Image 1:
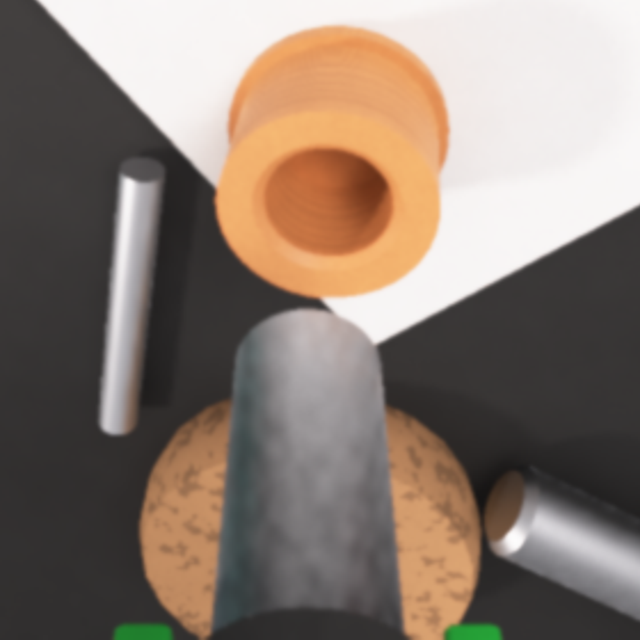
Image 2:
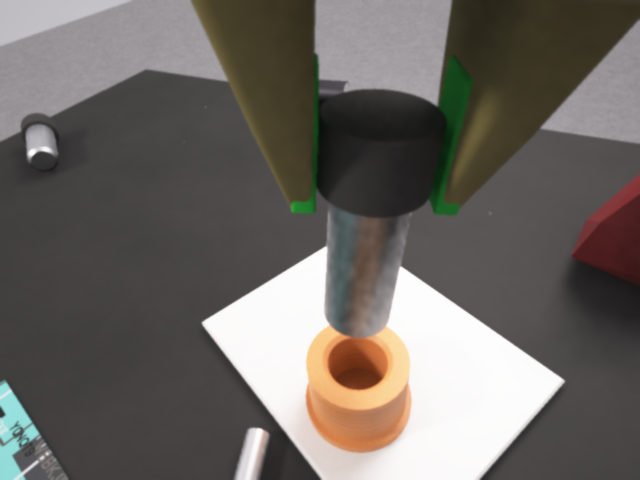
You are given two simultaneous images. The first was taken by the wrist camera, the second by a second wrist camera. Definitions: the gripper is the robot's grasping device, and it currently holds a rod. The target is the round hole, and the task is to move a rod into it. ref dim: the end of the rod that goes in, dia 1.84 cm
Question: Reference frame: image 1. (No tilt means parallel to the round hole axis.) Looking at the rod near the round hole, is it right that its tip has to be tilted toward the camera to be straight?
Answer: Yes
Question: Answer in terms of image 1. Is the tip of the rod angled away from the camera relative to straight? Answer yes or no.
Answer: yes
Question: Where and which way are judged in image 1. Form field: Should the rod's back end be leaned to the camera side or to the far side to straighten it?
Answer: The back end should be leaned 2° to the far side.
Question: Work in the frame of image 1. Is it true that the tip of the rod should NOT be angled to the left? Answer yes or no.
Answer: yes
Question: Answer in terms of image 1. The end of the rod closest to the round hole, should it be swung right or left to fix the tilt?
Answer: It should be swung right.
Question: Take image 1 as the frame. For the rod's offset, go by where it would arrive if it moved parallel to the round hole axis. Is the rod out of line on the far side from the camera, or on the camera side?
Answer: On the far side from the camera, 3.7 mm.
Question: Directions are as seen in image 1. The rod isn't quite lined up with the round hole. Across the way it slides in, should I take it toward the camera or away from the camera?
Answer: toward
